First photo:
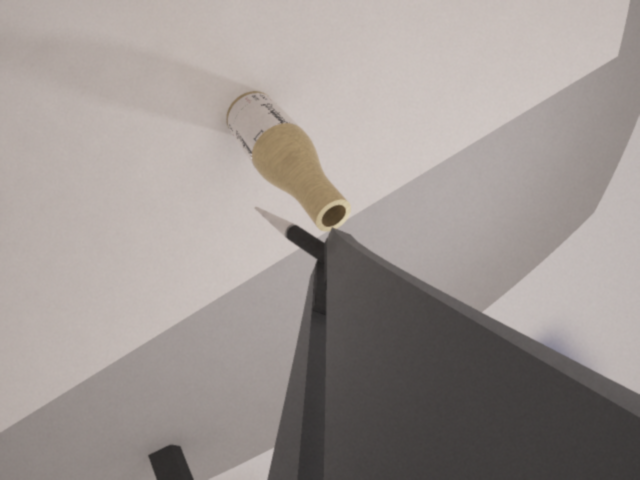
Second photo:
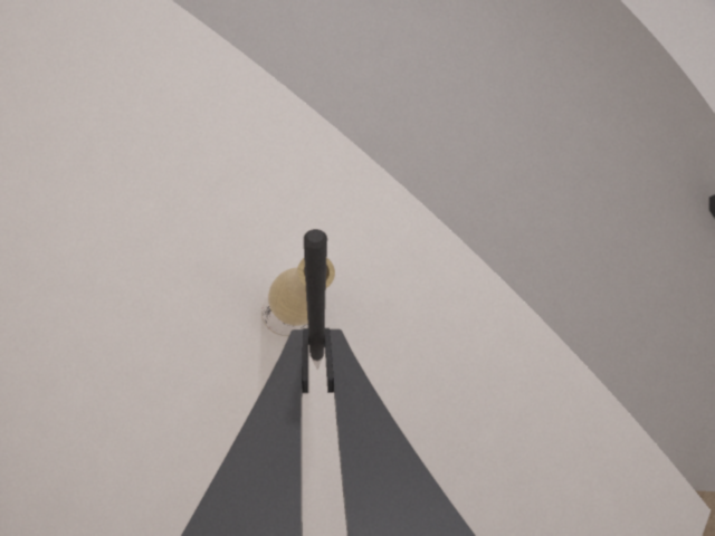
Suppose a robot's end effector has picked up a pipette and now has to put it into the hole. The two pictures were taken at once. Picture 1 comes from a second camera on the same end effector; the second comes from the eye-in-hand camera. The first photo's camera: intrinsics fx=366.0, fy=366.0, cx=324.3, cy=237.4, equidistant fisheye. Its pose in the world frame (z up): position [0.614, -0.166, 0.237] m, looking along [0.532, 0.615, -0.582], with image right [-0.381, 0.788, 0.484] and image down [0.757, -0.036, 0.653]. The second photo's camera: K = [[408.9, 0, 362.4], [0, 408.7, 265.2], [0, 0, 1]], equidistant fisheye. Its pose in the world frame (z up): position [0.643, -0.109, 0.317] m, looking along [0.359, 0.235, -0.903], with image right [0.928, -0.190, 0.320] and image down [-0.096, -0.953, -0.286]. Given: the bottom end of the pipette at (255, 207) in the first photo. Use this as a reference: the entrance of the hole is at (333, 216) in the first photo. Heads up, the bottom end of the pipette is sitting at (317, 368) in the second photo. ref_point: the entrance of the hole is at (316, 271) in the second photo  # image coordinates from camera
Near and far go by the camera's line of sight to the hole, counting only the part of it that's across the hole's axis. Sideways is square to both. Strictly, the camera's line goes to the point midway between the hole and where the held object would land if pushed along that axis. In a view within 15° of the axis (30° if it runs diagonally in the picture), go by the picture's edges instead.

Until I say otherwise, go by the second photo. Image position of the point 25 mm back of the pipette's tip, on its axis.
(316, 347)

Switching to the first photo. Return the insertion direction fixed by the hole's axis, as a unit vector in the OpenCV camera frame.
[-0.48, -0.65, 0.58]

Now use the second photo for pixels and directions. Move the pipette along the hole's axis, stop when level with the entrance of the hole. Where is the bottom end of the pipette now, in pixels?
(314, 369)

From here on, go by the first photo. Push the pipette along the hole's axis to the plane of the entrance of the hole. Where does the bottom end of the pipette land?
(249, 196)

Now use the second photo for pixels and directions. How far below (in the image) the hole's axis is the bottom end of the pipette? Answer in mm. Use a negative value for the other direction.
45

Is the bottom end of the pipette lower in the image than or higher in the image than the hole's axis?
lower

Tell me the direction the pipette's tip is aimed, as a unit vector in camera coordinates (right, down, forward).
[-0.09, 0.54, 0.84]

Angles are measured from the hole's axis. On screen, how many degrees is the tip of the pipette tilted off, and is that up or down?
15°, down

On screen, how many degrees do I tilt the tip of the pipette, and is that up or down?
15°, up

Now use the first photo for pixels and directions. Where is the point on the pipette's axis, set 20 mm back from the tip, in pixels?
(296, 235)
